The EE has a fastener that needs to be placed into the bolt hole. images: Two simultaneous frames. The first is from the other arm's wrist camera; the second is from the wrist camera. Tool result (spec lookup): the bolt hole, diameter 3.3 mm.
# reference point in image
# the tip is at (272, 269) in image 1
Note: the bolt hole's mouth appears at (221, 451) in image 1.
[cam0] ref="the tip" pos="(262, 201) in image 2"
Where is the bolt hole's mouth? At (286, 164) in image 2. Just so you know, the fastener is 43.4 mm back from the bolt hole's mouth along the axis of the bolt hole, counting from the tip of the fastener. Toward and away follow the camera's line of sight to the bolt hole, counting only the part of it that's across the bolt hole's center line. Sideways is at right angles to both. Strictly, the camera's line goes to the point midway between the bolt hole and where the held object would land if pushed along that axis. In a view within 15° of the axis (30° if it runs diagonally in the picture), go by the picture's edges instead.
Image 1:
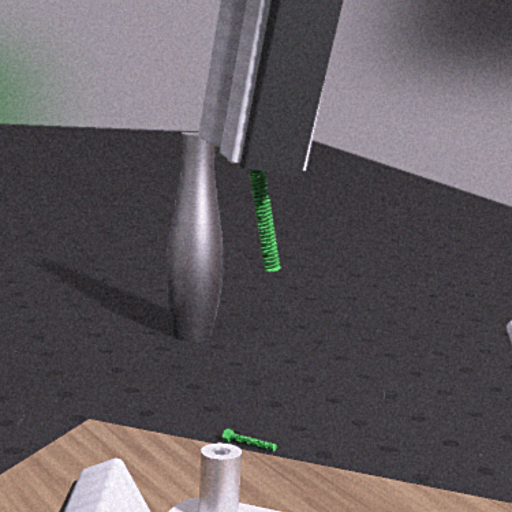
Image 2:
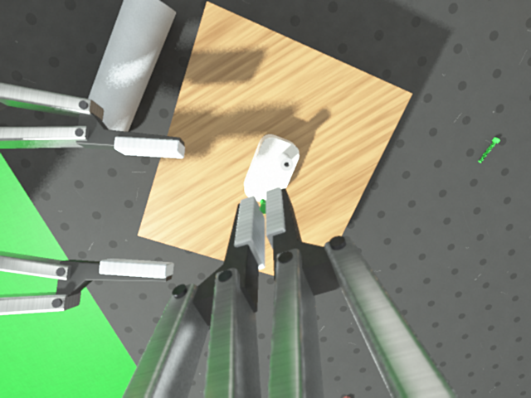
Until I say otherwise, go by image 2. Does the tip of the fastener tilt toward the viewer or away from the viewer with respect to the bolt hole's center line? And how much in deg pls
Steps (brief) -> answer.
Tip at (262, 201)
20 mm back along its center line: (265, 207)
If it were straight, that would be at (266, 216)
The difference has a component of 8.6 px toward the viewer
At about 2.12 px/mm, that's 8.6 / 2.12 = 4.1 mm
Its back end leans asin(4.1 / 20) = 12° that way, so its tip points away from the viewer
Final answer: Away, 12°
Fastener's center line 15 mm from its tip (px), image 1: (259, 185)
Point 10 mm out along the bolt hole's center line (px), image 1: (223, 406)
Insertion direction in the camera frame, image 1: [-0.08, 0.93, 0.35]
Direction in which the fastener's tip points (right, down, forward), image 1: [0.13, 0.92, 0.38]
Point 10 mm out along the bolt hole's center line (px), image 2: (289, 168)
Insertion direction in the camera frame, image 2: [-0.08, -0.33, 0.94]
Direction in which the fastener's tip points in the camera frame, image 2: [-0.06, -0.13, 0.99]
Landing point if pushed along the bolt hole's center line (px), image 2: (257, 177)
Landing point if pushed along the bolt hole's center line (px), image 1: (258, 490)
